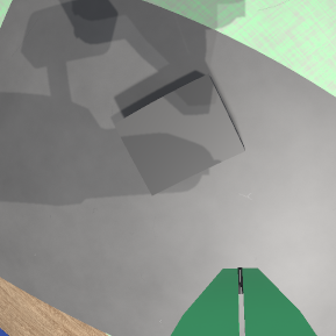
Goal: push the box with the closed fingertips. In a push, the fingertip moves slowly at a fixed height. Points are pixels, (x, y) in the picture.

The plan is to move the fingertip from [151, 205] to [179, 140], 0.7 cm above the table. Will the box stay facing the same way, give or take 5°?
Yes

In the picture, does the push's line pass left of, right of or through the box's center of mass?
Through it

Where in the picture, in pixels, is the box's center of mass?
[181, 134]

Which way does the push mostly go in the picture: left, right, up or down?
up
